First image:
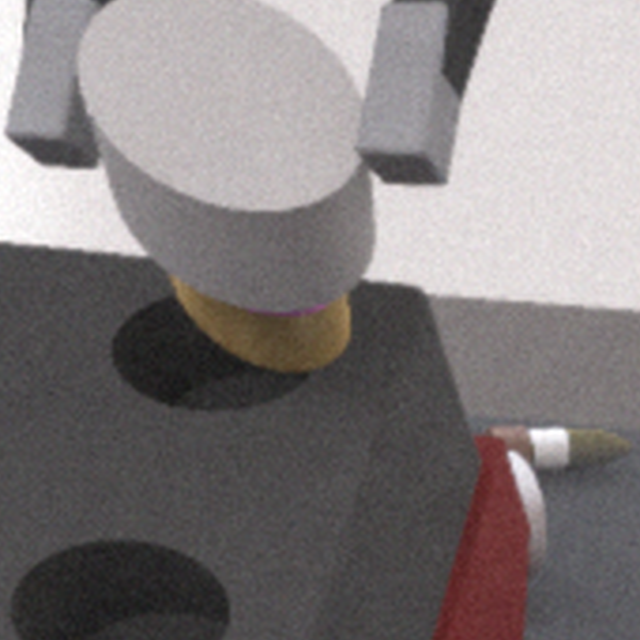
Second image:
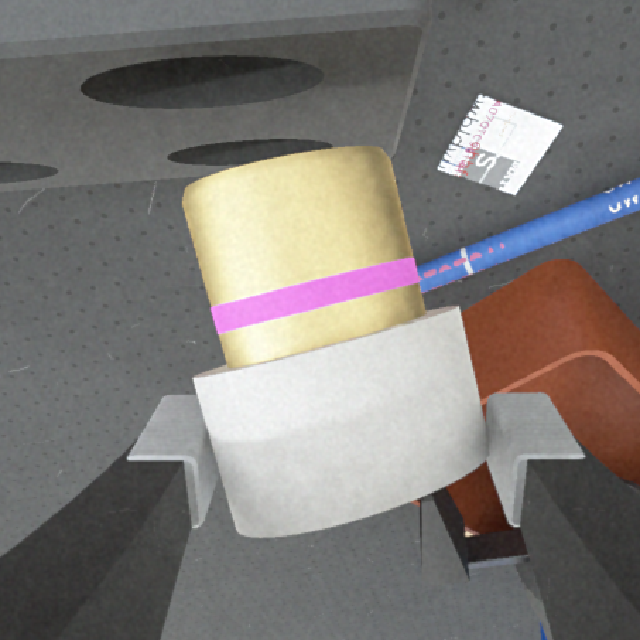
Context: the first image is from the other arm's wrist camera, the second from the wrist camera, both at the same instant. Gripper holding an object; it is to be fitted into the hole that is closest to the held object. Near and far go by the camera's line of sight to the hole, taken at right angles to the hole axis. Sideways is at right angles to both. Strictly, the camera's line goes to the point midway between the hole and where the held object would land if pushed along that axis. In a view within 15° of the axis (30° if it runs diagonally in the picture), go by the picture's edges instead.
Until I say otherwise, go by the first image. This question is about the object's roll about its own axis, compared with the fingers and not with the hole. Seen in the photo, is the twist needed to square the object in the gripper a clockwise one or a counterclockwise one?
It's a counterclockwise twist.

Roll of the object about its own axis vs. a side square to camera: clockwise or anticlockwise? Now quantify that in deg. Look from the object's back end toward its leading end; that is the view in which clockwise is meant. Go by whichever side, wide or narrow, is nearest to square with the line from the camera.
Anticlockwise, 35.6°

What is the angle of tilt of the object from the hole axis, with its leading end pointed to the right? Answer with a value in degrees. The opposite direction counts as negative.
-7.5

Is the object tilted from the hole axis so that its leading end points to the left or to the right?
Left

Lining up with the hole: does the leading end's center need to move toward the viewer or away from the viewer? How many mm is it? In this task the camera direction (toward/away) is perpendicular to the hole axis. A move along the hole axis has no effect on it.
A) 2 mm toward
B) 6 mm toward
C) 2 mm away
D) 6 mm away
D

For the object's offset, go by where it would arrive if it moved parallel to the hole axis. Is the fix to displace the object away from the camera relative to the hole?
Yes

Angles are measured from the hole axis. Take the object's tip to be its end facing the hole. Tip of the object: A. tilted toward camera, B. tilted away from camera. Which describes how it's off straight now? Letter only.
B

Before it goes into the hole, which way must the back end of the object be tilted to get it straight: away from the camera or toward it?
The back end must be tilted 6.9° away from the camera.

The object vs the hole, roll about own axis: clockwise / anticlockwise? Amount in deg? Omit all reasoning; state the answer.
Clockwise, 28.3°

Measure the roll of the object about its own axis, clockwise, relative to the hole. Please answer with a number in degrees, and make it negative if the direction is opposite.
+28.3
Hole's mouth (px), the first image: x=214, y=349
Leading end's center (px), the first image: x=261, y=299
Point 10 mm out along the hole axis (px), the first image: x=194, y=311
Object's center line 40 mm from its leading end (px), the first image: x=227, y=127
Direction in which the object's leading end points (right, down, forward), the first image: [0.00, 0.43, 0.90]
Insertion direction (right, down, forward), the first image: [0.17, 0.47, 0.86]
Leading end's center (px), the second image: x=287, y=170
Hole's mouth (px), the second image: x=203, y=84
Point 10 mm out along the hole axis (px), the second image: x=210, y=158
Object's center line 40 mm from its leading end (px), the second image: x=356, y=441
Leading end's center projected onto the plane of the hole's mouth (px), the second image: x=280, y=74
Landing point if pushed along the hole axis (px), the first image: x=283, y=348
